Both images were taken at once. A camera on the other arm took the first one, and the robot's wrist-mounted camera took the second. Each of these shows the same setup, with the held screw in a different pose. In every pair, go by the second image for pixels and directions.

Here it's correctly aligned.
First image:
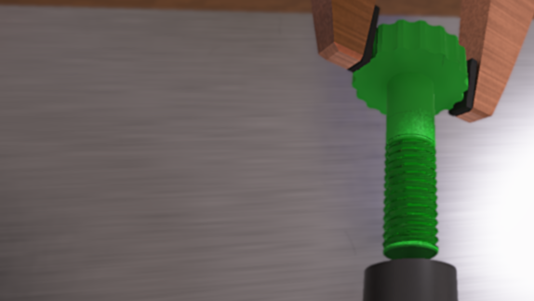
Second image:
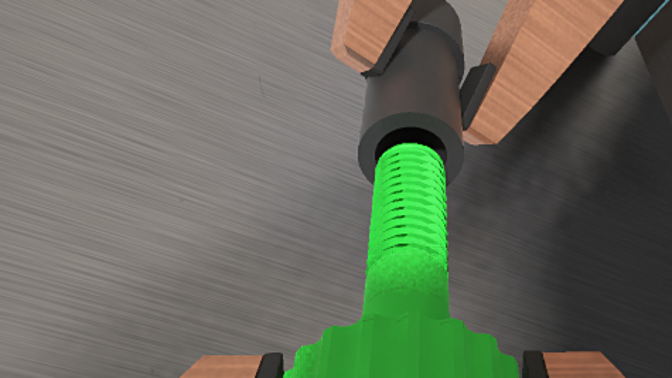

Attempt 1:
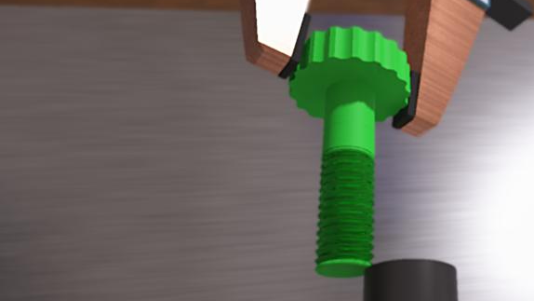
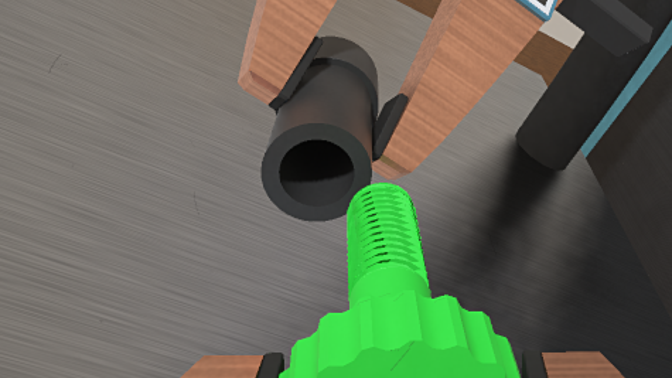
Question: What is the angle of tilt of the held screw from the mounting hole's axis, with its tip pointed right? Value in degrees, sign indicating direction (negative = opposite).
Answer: -2.1

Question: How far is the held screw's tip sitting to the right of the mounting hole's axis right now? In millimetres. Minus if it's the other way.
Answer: 11.4

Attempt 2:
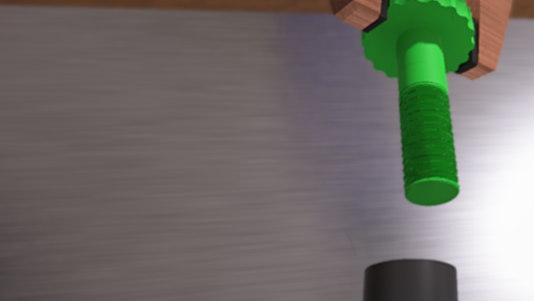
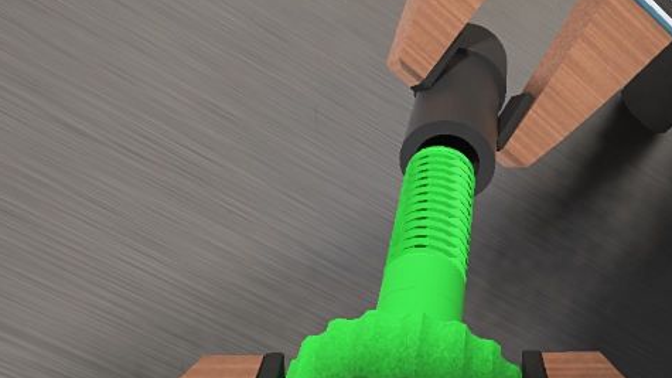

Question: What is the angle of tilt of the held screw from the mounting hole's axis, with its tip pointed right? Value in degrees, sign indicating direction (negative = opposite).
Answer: -1.0

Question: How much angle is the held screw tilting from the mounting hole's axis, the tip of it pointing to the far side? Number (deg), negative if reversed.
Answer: -4.4

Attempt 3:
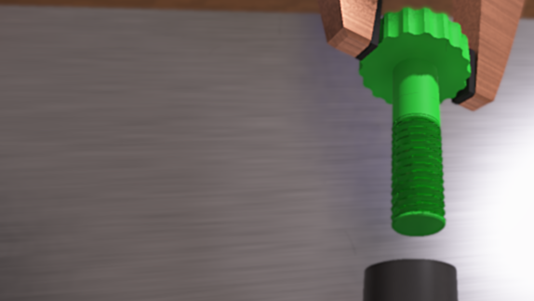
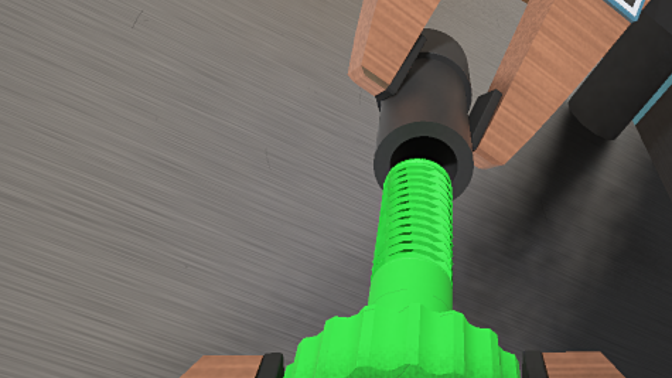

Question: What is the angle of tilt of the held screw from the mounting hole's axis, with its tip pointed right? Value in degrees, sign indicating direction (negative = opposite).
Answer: 1.6

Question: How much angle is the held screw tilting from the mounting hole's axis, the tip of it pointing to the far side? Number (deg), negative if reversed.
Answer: -3.3

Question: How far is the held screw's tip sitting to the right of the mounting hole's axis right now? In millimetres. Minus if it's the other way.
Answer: -0.9

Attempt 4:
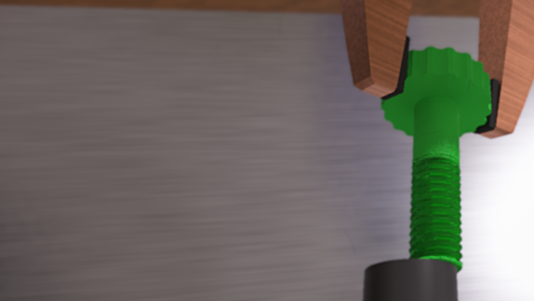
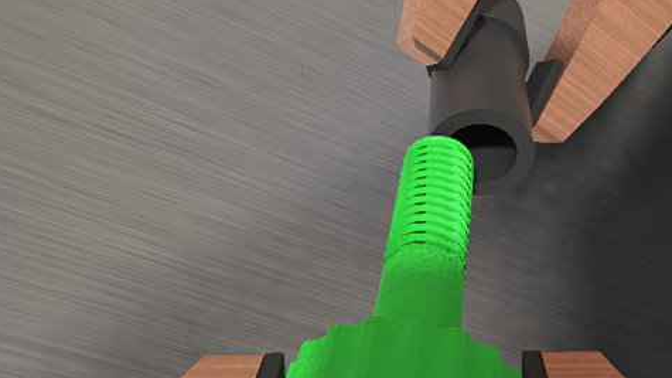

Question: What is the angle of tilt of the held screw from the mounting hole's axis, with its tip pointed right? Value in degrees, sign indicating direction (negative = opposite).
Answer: 3.5

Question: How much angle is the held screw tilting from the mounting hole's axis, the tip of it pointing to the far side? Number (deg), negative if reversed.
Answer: -1.5

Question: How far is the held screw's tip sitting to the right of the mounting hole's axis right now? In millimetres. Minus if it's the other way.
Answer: -7.0
